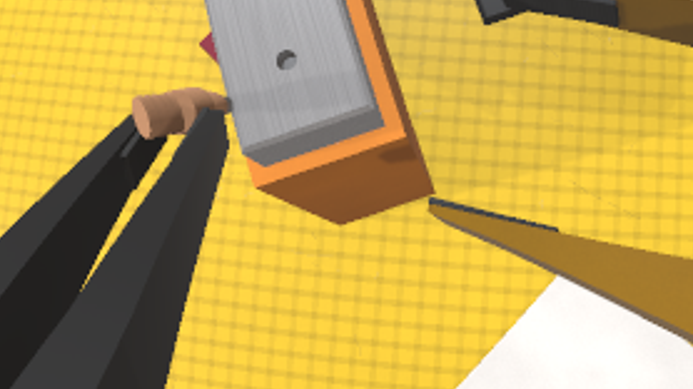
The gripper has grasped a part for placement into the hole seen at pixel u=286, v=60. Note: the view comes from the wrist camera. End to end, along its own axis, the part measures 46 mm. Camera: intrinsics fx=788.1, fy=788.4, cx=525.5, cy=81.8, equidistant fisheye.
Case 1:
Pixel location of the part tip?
[225, 105]
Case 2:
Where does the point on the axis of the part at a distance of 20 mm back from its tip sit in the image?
[193, 110]
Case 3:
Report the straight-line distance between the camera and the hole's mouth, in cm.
18.4 cm
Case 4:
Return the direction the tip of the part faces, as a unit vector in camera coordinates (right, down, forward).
[-0.04, -0.02, 1.00]
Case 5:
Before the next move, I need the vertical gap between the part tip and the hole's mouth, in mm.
0.7
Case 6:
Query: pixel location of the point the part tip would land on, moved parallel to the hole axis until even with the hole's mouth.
[226, 106]
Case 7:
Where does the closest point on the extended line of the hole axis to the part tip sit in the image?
[285, 59]
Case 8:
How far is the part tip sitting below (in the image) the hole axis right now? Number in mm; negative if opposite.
11.1
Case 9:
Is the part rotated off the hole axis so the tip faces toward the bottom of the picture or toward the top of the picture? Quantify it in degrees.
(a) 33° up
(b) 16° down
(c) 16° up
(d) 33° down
c
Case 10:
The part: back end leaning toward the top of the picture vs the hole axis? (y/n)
no
